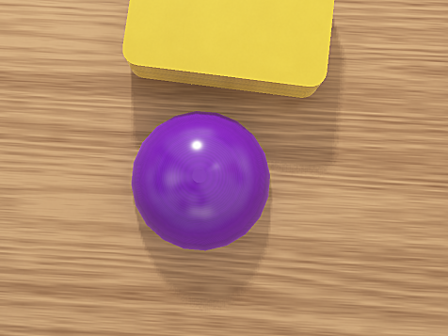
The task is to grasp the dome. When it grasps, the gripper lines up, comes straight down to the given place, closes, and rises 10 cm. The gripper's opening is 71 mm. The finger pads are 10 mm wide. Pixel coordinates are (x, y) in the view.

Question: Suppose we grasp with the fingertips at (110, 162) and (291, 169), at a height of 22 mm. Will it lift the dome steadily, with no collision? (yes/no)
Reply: no
